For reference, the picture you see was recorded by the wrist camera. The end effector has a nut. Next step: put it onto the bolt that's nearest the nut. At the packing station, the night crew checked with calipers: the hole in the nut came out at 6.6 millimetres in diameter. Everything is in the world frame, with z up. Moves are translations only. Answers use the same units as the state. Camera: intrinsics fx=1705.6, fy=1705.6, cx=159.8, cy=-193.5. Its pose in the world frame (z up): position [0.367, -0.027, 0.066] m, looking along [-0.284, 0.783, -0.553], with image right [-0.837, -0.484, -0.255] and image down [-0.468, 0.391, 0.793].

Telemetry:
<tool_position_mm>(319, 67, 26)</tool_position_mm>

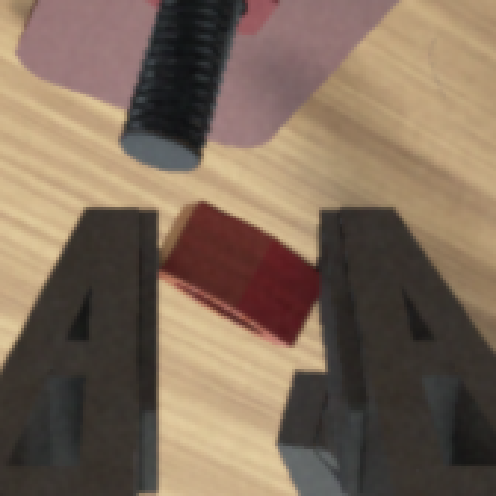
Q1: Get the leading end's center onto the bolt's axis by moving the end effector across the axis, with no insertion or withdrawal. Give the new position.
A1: (325, 71, 26)

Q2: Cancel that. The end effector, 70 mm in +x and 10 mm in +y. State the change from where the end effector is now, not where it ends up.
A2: (70, 10, 0)
